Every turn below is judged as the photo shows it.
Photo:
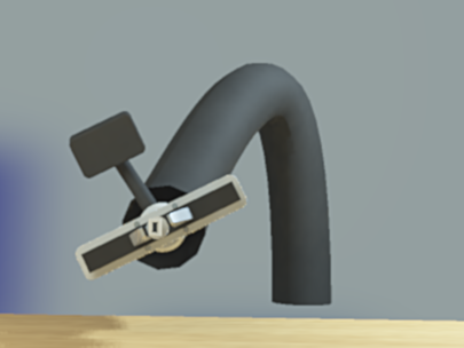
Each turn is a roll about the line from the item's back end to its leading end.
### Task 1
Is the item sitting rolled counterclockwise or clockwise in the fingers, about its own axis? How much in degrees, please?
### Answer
clockwise, 27 deg

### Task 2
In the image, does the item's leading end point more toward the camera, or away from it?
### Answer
toward
